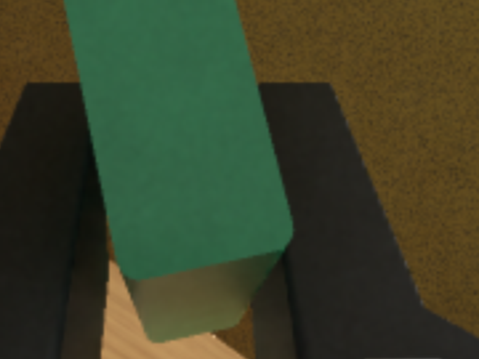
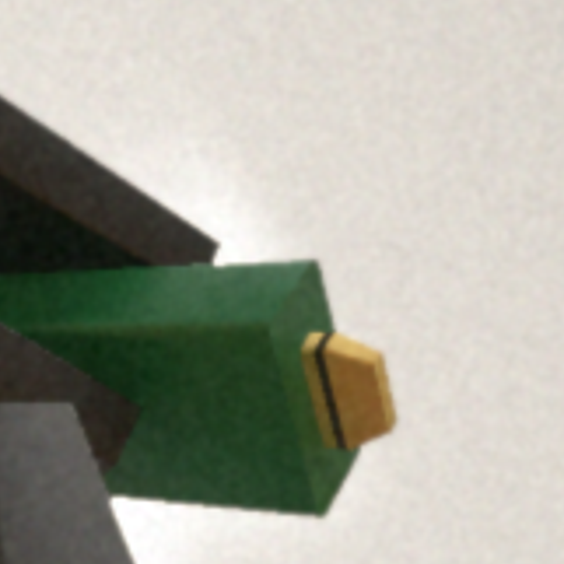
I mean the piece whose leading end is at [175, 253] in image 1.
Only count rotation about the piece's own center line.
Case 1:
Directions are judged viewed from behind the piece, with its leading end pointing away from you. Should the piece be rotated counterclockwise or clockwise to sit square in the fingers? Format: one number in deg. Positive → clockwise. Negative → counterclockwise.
12

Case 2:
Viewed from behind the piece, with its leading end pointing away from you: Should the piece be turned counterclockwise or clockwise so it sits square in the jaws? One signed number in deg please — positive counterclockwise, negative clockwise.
-12

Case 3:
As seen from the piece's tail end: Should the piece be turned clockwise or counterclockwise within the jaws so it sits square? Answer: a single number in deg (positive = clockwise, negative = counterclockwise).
12
